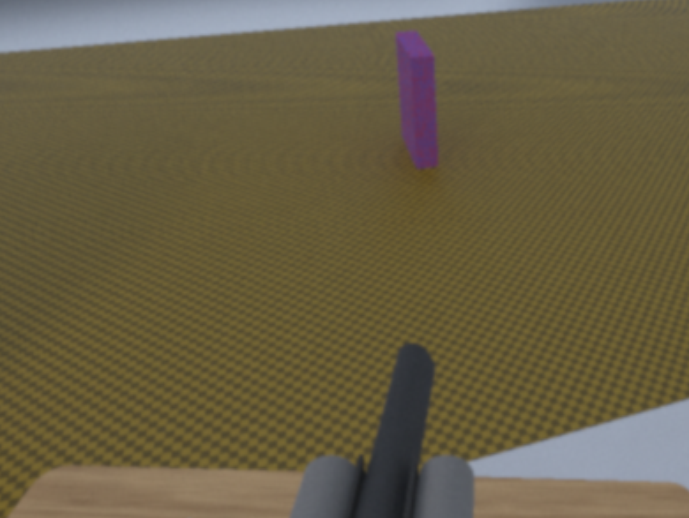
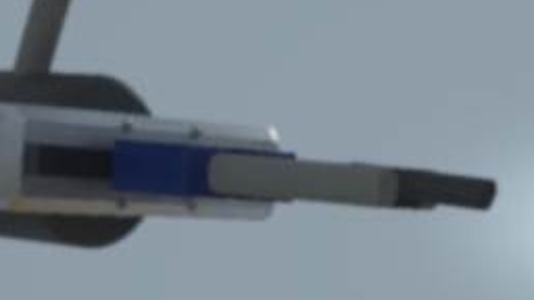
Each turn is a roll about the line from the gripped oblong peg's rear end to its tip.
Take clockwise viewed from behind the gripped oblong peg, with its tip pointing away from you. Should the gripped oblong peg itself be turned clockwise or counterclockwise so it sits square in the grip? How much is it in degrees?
Clockwise, 29 degrees
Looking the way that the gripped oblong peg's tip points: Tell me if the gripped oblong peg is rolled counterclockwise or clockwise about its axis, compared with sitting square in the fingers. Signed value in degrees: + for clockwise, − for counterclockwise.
-29
